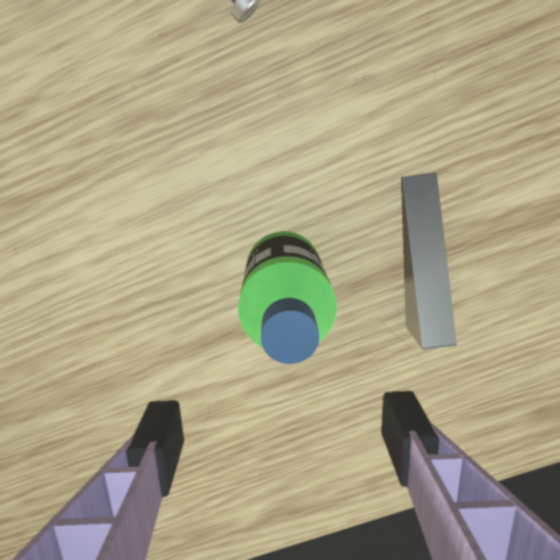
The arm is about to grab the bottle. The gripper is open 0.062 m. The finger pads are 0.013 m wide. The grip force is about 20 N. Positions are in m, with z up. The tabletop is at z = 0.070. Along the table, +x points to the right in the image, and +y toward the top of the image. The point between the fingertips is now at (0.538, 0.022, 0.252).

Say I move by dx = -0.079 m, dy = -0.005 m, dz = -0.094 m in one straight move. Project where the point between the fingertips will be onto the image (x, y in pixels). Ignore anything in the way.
(128, 314)

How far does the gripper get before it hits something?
All the way

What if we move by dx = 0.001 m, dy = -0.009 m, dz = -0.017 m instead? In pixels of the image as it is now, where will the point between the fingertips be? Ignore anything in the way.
(283, 406)

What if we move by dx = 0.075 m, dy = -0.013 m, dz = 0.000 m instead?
(513, 449)

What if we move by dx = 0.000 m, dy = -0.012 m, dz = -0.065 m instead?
(278, 350)

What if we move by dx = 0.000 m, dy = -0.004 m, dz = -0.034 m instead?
(280, 372)

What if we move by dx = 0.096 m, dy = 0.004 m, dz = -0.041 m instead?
(514, 341)

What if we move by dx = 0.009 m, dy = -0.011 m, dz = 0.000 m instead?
(310, 446)

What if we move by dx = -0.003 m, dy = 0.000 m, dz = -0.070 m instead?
(271, 322)
